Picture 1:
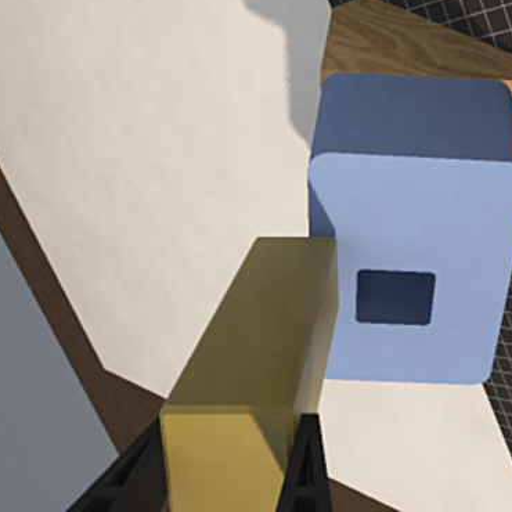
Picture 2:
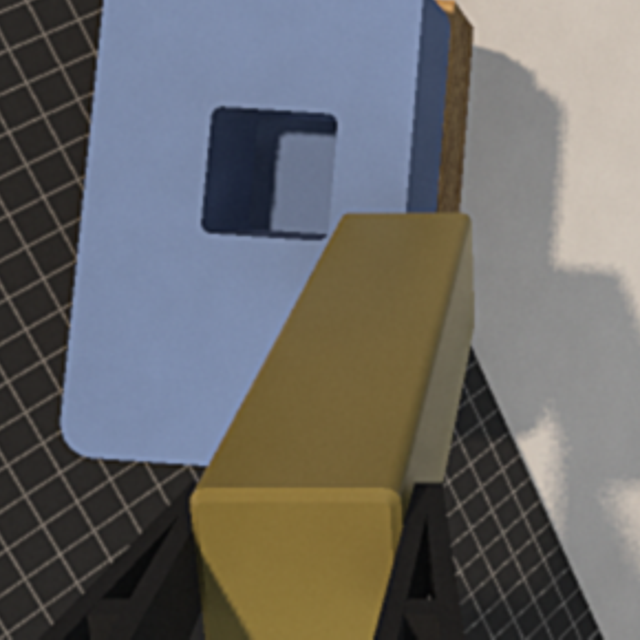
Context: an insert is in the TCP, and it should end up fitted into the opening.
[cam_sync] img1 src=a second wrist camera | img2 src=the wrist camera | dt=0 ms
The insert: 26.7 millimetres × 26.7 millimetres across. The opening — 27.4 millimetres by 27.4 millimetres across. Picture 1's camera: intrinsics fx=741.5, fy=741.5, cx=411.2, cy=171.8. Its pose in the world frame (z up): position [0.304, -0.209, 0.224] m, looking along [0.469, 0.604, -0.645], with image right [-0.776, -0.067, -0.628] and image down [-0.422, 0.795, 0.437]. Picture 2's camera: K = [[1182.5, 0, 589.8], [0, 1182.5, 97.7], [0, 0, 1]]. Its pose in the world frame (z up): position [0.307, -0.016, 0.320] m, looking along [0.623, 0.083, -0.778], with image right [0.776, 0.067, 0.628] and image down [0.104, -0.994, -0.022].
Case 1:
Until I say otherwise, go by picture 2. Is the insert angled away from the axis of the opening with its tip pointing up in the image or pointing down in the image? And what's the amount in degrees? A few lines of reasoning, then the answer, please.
Tip at (409, 271)
50 mm back along its center line: (364, 397)
If it were straight, that would be at (361, 290)
The difference has a component of 110.1 px down in the image
At about 6.14 px/mm, that's 110.1 / 6.14 = 17.9 mm
Its rear end leans asin(17.9 / 50) = 21° that way, so its tip points up in the image
=> Up, 21°

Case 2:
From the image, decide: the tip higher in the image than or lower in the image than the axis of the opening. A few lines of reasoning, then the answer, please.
Tip at (409, 271), opening at (269, 173)
Gap along the axis ≈ 7.8 mm
Pushed straight in, it lands at (414, 268)
Its miss has a component of 95.4 px down in the image
Scale that way ≈ 4.7 px/mm
Offset = 95.4 / 4.7 = 20.3 mm
=> Lower

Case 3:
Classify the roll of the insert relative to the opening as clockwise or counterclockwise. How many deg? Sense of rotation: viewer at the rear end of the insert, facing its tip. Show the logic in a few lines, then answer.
Across its tip, its midline runs from (350, 271) to (468, 271)
Matched to the opening, that would run from (350, 267) to (468, 274)
So it's rolled about 4° counterclockwise
=> Counterclockwise, 4°

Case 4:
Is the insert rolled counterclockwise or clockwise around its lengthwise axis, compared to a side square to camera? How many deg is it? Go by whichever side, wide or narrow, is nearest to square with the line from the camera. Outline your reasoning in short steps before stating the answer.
Across its tip, its midline runs from (350, 271) to (468, 271)
Square to the camera, that would run from (352, 252) to (465, 289)
So it's rolled about 20° counterclockwise
=> Counterclockwise, 20°
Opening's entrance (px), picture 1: (394, 298)
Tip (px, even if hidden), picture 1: (297, 273)
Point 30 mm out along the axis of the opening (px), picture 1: (393, 367)
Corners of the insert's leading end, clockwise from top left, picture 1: (258, 238), (333, 238), (335, 307), (262, 307)
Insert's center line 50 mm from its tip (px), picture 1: (269, 351)
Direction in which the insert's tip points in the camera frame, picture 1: [0.00, -0.28, 0.96]
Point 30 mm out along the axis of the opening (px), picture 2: (226, 170)
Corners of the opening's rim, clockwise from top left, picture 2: (211, 105), (338, 114), (327, 241), (200, 233)
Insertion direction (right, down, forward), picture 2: [0.00, 0.08, 1.00]
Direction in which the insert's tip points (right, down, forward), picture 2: [0.00, -0.28, 0.96]
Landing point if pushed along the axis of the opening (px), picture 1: (300, 256)
